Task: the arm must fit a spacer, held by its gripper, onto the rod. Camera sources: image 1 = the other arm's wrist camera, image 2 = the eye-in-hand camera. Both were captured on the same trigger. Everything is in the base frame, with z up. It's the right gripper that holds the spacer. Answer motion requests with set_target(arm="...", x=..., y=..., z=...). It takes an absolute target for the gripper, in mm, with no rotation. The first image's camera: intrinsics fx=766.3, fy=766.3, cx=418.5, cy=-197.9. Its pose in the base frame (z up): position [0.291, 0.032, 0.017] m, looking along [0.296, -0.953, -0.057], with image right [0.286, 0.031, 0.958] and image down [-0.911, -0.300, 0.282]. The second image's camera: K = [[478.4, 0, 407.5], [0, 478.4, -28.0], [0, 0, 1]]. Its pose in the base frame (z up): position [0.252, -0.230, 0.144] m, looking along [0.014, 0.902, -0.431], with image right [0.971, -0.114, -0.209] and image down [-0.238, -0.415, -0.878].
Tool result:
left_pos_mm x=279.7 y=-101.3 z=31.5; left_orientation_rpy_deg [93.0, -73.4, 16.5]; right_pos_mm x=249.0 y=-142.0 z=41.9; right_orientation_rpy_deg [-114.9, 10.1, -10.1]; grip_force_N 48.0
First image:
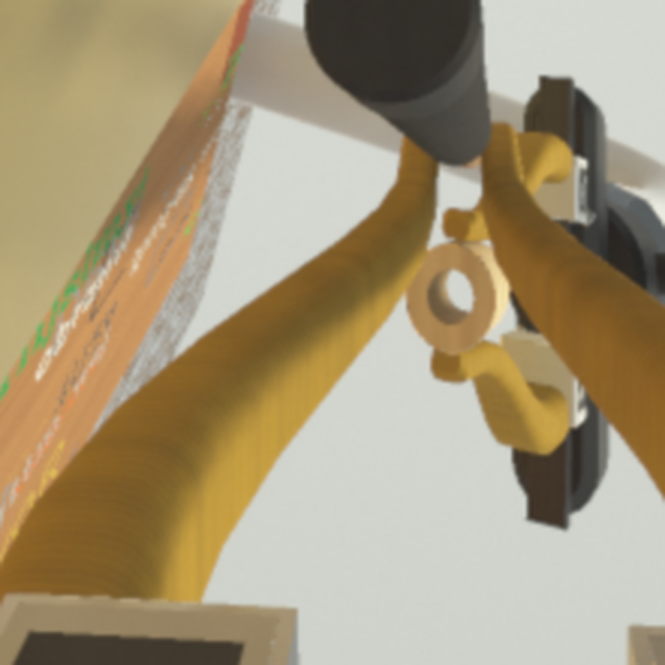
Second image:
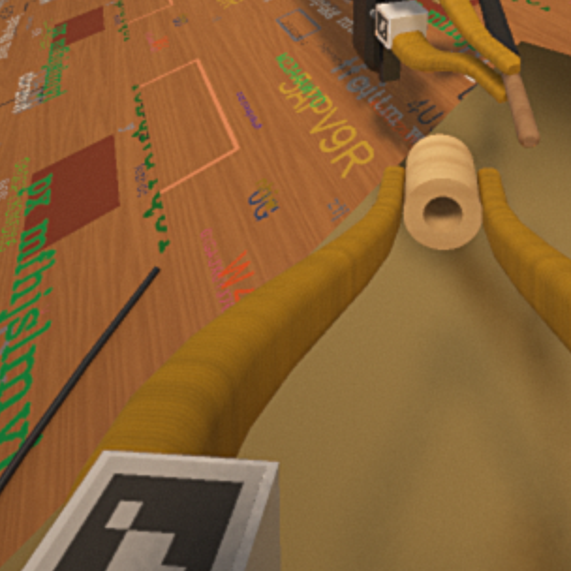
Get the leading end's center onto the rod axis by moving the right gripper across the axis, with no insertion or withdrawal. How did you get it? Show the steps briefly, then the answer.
Now at x=249.0 y=-142.0 z=41.9
Move by x=24.8 y=-4.1 z=-2.6
x: 249.0 + 24.8 = 273.8
y: -142.0 - 4.1 = -146.1
z: 41.9 - 2.6 = 39.3
So: set_target(arm="right", x=273.8, y=-146.1, z=39.3)

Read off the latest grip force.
48.0 N
